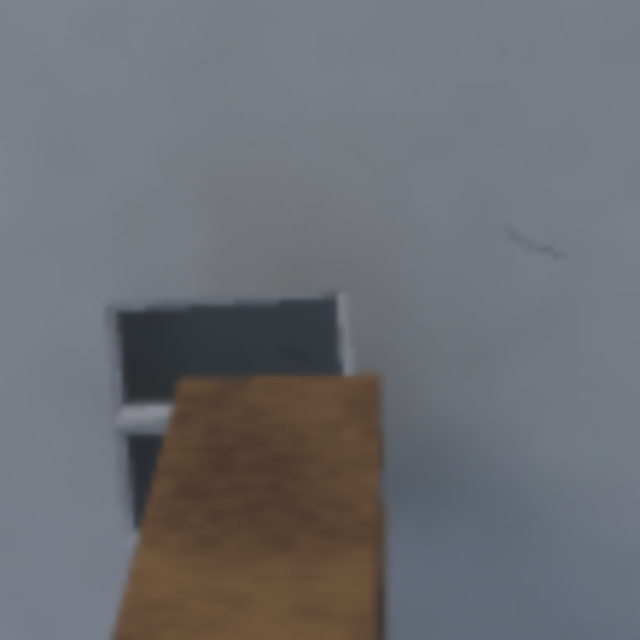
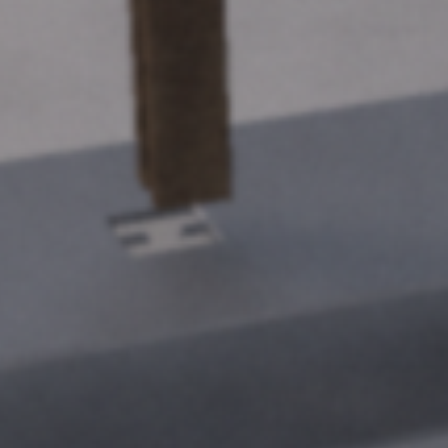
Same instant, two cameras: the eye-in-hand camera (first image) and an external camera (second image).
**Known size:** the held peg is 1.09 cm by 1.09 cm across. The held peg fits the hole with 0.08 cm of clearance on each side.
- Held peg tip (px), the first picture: x=283, y=476
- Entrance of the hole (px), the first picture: x=234, y=416
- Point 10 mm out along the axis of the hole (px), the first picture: x=224, y=458
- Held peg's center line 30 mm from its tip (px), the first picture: x=264, y=629
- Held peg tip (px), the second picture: x=185, y=190
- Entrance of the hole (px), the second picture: x=163, y=228
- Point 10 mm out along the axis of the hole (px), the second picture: x=159, y=165
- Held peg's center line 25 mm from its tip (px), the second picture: x=177, y=28
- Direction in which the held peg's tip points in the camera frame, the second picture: [-0.05, 0.89, 0.45]
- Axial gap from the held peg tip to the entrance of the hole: 6 mm
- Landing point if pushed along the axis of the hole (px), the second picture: x=187, y=231
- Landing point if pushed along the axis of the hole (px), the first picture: x=288, y=448
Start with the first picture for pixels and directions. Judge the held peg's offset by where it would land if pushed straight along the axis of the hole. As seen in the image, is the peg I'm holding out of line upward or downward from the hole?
downward
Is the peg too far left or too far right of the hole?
right
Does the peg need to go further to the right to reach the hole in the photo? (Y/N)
N
